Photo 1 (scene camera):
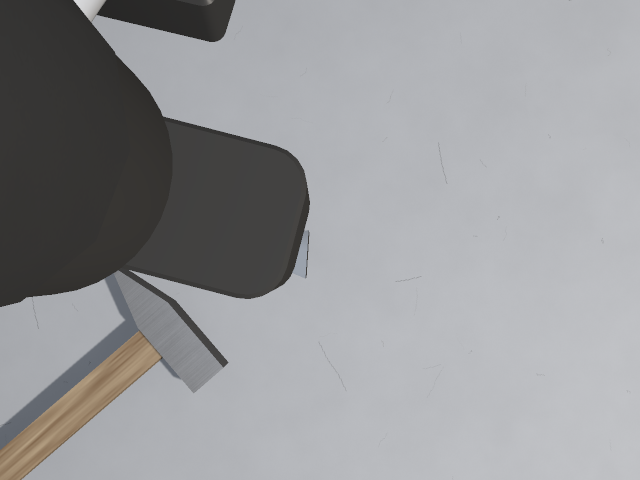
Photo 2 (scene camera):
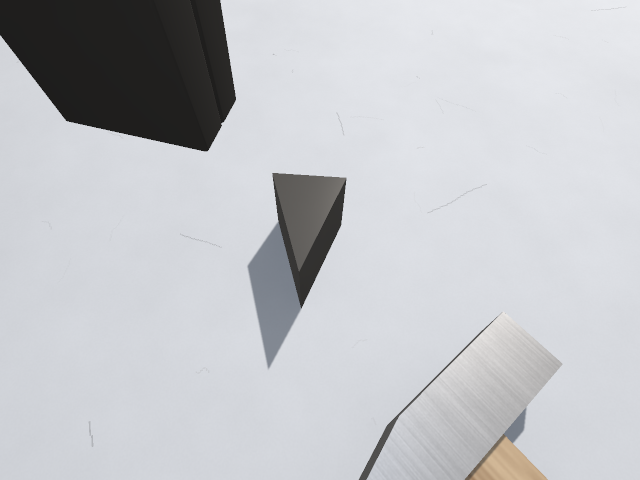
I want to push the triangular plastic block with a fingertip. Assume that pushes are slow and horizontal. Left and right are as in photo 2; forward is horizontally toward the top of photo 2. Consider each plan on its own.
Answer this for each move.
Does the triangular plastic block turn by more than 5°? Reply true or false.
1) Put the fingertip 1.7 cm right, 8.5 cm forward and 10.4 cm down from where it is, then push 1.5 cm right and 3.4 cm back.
true
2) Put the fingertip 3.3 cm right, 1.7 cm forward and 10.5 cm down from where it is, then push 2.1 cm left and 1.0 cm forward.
true
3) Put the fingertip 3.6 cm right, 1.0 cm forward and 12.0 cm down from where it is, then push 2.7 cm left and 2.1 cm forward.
true
